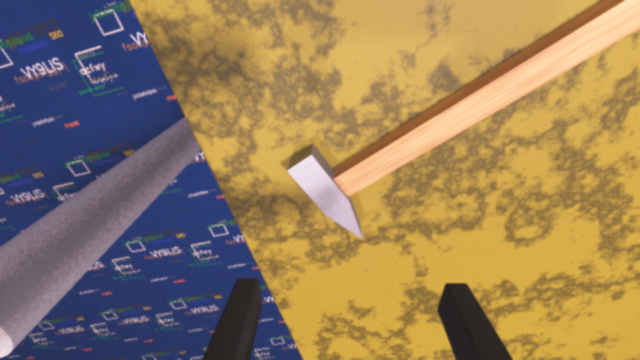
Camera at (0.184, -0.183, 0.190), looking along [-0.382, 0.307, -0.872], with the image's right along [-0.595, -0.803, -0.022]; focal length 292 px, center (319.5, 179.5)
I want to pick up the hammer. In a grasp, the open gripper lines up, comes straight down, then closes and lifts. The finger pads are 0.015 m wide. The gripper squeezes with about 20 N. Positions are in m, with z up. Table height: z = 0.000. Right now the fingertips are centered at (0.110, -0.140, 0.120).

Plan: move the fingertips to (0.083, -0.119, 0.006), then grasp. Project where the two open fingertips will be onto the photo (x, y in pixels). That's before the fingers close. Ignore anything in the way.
(294, 198) and (378, 200)

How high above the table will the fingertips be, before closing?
0.006 m

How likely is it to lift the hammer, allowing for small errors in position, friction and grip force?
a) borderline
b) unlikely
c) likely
c

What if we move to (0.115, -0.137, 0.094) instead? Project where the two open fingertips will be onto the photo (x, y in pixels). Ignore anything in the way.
(261, 238) and (409, 242)

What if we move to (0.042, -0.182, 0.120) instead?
(455, 346) and (616, 350)

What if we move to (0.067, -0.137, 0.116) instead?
(325, 342) and (474, 346)

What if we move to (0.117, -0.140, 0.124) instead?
(243, 290) and (434, 295)

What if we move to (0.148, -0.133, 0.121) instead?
(159, 233) and (366, 238)

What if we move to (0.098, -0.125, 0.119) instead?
(253, 321) and (416, 325)

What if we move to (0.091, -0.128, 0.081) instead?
(284, 259) and (409, 262)

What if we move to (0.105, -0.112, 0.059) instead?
(252, 227) and (362, 230)
